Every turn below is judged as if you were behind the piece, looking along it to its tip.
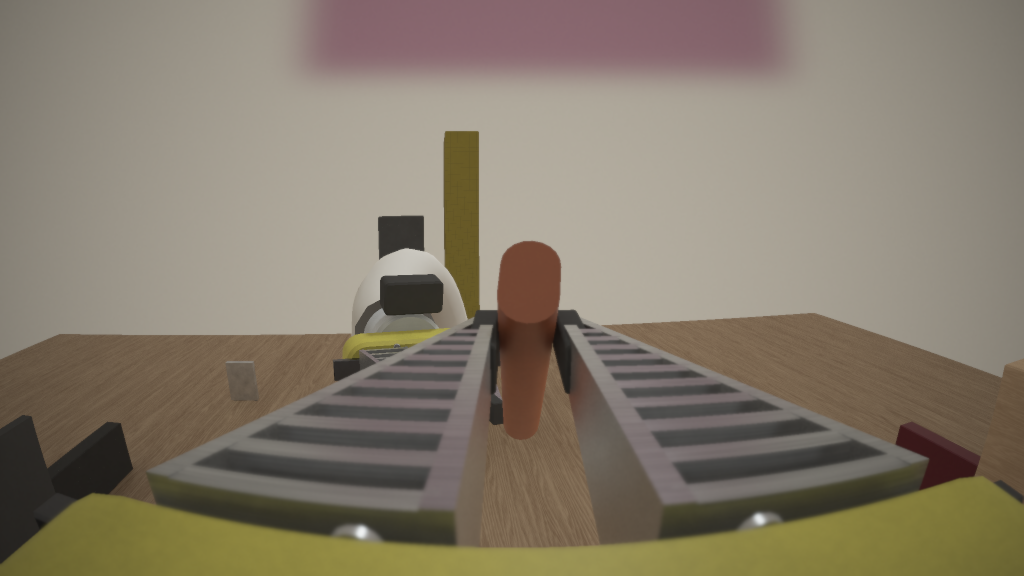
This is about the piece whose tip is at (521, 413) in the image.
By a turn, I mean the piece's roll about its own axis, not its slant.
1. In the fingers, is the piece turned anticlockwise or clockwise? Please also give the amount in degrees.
Clockwise, 5 degrees
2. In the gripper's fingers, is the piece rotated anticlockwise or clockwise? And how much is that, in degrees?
Clockwise, 5 degrees
